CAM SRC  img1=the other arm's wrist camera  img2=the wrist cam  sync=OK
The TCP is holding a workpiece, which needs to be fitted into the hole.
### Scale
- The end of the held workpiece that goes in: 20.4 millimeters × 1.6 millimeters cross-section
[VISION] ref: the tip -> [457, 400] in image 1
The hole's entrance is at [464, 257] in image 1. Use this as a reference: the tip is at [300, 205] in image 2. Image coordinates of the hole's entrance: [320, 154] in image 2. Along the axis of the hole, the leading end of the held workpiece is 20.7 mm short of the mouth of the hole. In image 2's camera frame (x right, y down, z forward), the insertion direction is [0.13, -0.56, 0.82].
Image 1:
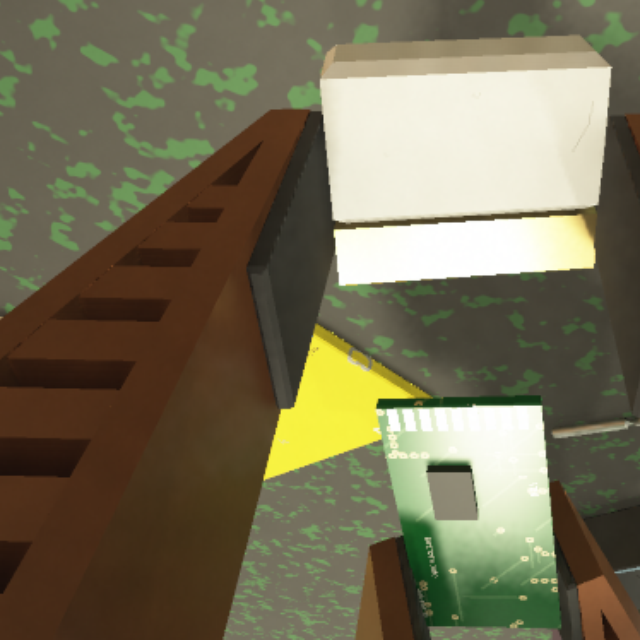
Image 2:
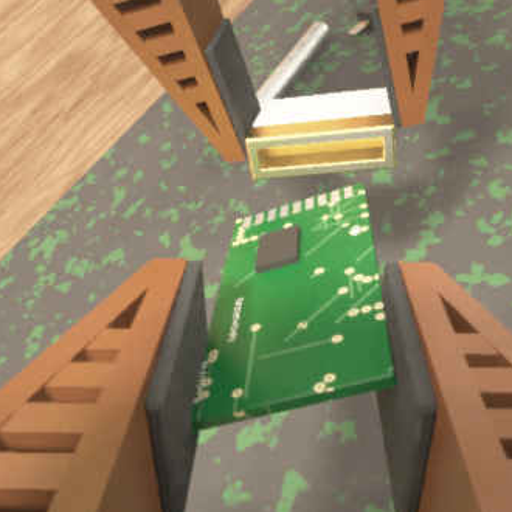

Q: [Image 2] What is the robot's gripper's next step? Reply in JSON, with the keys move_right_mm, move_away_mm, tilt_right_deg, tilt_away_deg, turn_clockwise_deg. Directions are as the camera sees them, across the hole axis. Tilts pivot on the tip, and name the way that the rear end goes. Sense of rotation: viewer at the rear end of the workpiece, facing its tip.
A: {"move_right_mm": 1.1, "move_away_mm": -0.1, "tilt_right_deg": -5, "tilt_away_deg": 3, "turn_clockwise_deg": 11}

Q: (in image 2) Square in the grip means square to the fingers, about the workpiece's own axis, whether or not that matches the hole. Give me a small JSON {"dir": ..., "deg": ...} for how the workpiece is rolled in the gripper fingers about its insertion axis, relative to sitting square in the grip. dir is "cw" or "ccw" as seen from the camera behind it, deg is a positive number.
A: {"dir": "ccw", "deg": 20}

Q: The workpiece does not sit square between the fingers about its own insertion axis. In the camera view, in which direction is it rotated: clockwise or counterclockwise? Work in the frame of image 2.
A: Counterclockwise
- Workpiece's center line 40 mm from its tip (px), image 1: [489, 608]
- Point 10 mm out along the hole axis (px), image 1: [464, 329]
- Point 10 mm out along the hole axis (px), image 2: [314, 177]
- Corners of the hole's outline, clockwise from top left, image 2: [257, 149], [382, 138], [383, 159], [261, 169]
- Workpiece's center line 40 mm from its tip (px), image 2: [289, 381]
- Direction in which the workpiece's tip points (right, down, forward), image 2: [0.03, -0.53, 0.85]
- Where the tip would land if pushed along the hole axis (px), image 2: [314, 153]
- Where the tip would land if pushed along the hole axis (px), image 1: [455, 259]

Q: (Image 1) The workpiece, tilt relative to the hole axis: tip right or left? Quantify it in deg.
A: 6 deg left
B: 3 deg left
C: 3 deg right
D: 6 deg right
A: A
